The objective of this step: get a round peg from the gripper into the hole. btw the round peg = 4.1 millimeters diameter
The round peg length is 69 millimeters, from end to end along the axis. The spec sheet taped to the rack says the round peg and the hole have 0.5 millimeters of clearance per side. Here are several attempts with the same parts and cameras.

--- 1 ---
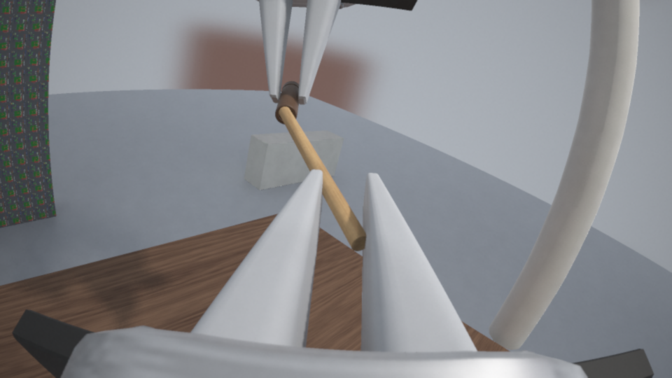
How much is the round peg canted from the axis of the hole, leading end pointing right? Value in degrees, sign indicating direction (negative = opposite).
-17
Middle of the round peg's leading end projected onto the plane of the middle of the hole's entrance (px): (285, 108)
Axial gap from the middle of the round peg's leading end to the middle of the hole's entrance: 2.6 mm

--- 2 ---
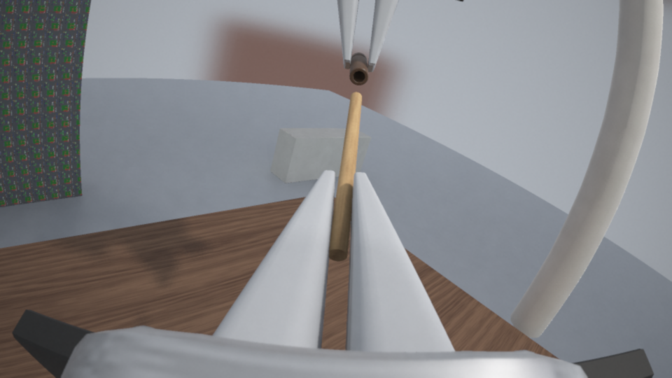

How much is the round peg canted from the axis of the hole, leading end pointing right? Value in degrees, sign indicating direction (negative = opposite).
3

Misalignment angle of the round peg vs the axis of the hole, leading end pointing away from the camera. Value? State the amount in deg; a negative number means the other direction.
-6
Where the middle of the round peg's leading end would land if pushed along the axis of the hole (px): (356, 74)
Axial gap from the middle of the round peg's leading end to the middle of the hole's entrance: 27.7 mm

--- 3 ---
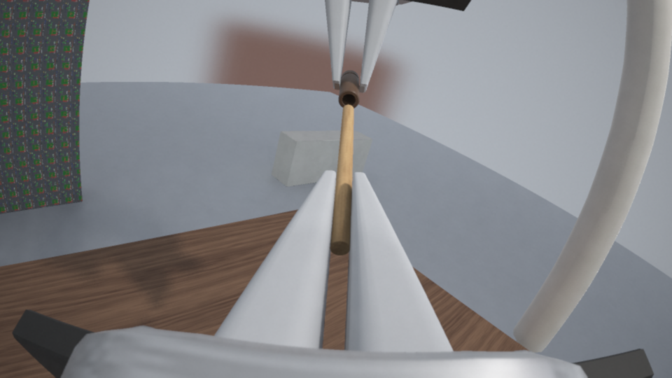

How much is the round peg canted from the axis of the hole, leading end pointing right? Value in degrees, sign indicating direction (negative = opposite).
0

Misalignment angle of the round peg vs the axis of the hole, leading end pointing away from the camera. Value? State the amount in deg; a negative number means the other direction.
0
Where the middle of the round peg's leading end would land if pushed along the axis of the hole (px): (348, 100)
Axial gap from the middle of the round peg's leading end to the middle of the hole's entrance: 9.6 mm

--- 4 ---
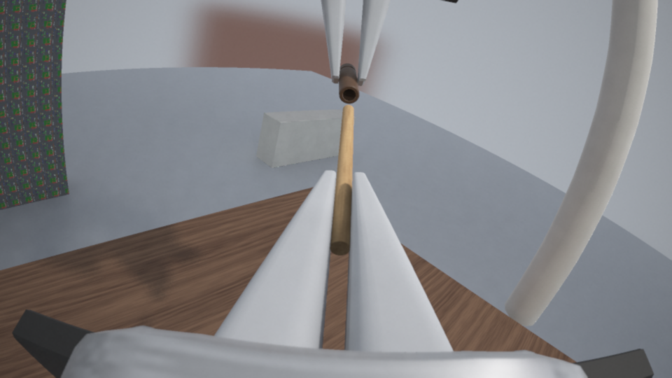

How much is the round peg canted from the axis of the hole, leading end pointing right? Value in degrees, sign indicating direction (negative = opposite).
3

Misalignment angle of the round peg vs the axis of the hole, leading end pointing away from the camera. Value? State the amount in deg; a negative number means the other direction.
4
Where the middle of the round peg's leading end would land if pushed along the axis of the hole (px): (347, 93)
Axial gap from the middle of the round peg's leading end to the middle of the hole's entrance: 14.7 mm
